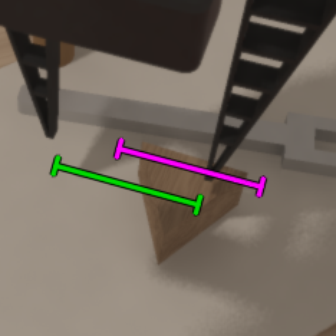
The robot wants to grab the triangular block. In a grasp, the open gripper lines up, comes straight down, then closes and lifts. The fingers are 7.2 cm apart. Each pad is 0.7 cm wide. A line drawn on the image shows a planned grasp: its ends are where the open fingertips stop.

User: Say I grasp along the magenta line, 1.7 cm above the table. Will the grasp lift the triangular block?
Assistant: Yes
